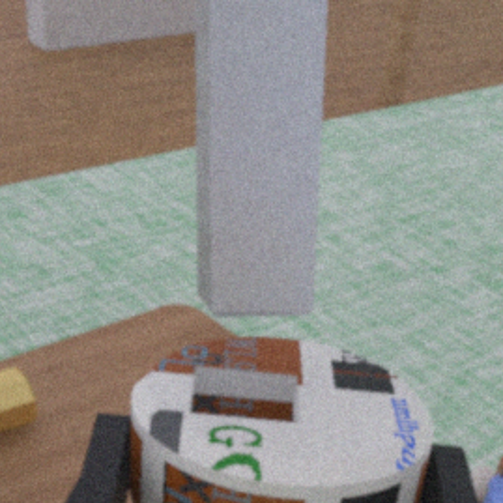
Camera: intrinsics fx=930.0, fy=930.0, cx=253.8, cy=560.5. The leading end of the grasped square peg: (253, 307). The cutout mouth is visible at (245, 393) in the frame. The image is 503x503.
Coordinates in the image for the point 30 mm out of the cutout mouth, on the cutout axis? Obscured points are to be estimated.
(267, 182)
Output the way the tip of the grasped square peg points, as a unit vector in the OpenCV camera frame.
[-0.02, 0.90, 0.43]
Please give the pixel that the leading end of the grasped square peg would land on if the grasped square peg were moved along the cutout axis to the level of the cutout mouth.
(244, 392)
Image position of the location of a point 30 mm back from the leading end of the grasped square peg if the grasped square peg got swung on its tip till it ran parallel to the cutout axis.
(277, 68)
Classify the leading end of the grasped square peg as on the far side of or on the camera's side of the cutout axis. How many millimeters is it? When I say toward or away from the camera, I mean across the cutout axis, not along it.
far side, 0.2 mm
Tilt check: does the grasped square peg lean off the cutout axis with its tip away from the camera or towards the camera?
towards
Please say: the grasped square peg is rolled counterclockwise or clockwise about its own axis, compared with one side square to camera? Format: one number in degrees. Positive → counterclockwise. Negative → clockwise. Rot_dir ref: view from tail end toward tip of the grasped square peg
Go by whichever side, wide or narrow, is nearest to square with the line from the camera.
11
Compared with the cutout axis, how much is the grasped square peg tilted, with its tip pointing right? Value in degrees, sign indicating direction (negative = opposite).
5
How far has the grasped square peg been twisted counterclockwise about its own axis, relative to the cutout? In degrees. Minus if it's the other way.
10
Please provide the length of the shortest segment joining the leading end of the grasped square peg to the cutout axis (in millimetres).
0.2 mm
